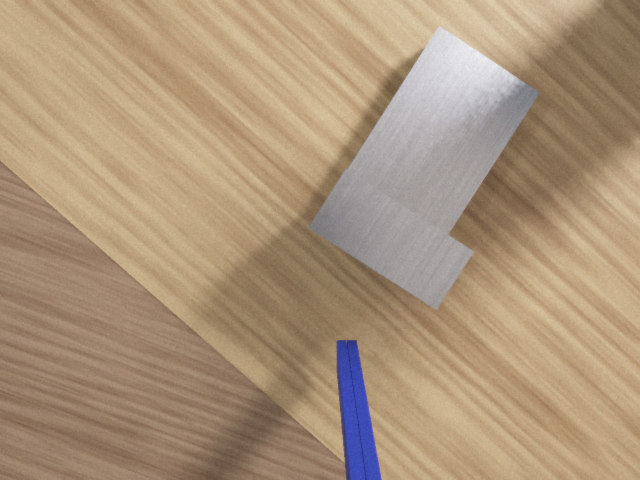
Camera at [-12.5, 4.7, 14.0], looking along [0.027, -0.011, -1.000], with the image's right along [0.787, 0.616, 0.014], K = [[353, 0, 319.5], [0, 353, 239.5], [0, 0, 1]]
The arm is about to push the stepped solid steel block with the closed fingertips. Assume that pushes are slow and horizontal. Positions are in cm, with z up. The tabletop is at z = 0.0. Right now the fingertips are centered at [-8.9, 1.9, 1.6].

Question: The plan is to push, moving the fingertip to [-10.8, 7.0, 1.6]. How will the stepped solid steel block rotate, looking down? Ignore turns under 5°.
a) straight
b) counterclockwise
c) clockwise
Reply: a

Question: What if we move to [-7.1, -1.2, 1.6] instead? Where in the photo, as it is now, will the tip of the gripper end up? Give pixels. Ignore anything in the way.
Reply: [331, 453]

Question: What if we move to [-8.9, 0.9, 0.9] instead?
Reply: [327, 369]

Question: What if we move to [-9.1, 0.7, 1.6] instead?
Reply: [320, 377]

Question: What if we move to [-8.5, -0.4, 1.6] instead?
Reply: [316, 411]
